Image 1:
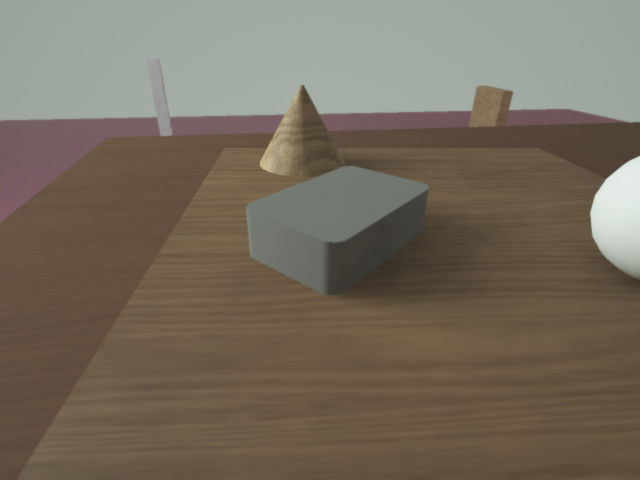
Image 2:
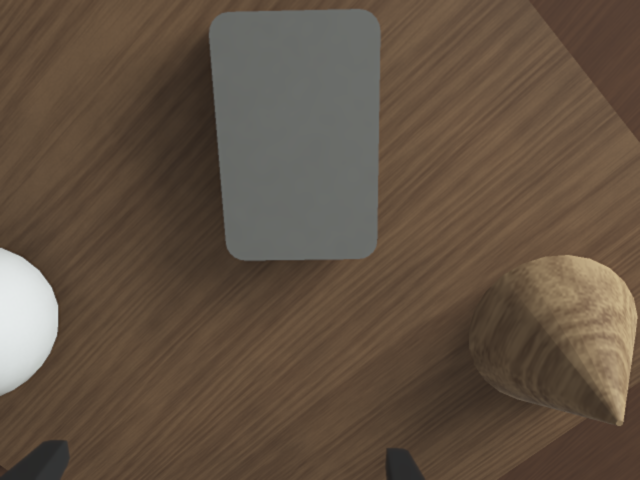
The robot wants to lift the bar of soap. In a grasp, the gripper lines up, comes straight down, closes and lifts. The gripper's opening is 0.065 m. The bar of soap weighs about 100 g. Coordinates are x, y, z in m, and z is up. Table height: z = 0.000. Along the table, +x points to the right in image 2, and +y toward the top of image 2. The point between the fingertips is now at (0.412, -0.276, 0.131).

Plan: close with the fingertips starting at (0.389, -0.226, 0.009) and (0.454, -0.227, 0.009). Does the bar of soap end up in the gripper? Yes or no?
Yes
